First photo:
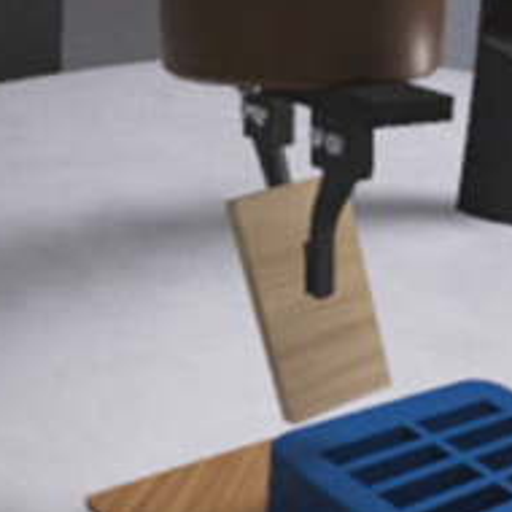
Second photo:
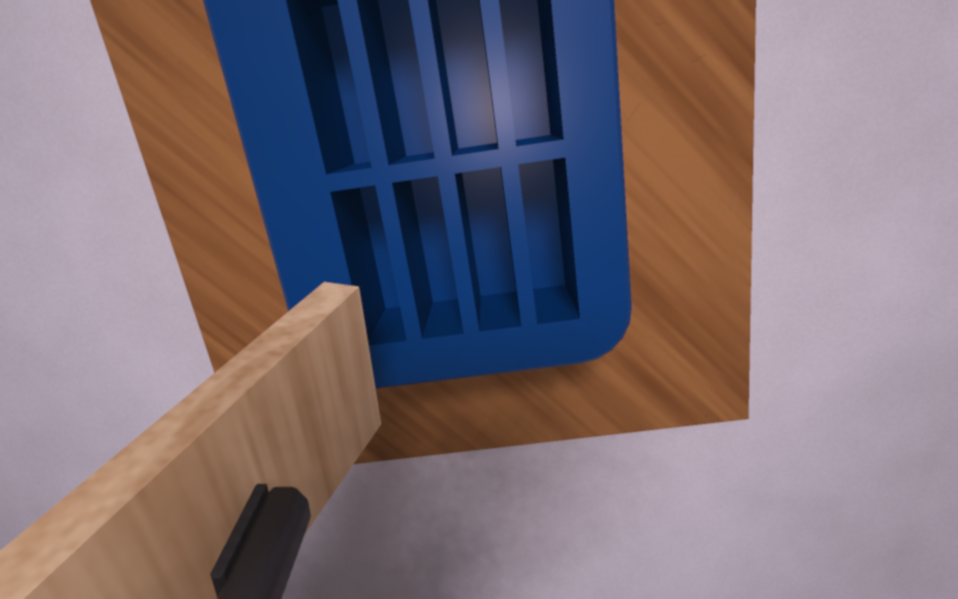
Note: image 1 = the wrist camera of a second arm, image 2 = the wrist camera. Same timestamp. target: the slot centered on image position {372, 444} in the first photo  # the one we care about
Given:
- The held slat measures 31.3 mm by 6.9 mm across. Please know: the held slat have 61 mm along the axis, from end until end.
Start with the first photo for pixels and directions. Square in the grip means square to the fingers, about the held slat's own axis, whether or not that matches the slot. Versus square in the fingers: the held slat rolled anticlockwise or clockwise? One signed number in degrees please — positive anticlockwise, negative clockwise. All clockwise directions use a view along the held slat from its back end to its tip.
2
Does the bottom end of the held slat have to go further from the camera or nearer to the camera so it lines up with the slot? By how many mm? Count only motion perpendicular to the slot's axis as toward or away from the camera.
7.0 mm further
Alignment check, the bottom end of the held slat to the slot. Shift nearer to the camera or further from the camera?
Further
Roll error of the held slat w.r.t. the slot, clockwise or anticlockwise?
Clockwise
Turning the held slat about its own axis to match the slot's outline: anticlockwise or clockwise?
Anticlockwise
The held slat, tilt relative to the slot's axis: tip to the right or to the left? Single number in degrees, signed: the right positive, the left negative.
19
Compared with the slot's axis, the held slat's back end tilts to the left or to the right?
Left
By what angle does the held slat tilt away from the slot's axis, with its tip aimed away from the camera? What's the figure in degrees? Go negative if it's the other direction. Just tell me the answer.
-8
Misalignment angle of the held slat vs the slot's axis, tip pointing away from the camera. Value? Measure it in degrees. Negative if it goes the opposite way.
-8
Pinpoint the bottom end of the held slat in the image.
(338, 403)
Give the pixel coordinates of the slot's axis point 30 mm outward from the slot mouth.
(385, 348)
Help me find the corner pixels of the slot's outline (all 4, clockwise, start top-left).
(316, 452), (404, 424), (425, 437), (337, 466)
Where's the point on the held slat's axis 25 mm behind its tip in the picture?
(316, 315)
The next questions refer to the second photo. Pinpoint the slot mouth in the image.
(370, 269)
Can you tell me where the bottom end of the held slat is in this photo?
(355, 357)
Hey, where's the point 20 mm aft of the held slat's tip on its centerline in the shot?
(291, 429)
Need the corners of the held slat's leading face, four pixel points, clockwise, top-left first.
(324, 281), (359, 286), (381, 423), (351, 416)
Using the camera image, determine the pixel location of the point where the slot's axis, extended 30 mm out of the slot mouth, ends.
(330, 322)
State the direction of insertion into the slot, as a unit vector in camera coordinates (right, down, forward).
[0.02, -0.32, 0.95]
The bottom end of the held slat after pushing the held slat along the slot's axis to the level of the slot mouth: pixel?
(371, 326)
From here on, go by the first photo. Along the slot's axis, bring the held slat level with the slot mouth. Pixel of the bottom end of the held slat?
(333, 452)
